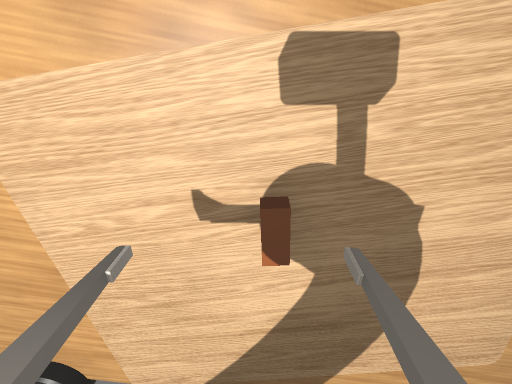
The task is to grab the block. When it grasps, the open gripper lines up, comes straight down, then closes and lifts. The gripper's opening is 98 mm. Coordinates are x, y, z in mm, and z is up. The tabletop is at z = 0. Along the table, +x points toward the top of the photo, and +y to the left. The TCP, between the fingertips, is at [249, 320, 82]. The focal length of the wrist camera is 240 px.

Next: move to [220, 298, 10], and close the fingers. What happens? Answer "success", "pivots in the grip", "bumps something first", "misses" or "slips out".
success

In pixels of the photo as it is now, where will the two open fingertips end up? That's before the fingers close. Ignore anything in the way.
[211, 221] and [337, 222]
